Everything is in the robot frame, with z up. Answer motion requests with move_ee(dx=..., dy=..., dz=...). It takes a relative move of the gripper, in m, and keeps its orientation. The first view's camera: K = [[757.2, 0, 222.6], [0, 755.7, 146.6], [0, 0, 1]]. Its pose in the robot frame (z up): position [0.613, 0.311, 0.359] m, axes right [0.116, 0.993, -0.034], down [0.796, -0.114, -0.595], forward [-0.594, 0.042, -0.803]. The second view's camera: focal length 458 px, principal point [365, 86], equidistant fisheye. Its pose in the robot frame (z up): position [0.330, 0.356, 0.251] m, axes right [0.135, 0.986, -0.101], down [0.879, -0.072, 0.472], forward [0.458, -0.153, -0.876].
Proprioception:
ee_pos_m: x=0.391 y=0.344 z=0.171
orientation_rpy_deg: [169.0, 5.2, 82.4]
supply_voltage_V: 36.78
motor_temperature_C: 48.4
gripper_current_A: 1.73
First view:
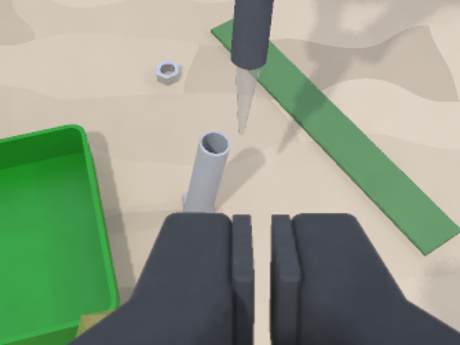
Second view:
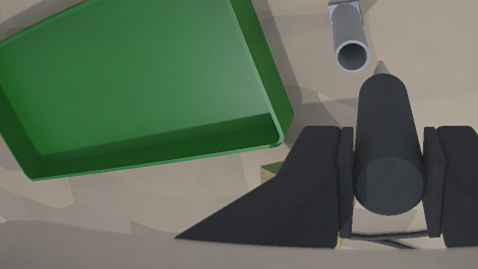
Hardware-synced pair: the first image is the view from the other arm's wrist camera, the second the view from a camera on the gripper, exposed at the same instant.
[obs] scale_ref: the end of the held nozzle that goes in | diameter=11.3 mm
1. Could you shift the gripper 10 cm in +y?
move_ee(dx=0.000, dy=0.100, dz=0.000)

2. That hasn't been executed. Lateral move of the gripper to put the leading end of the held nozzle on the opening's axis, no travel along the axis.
move_ee(dx=-0.001, dy=-0.010, dz=0.002)
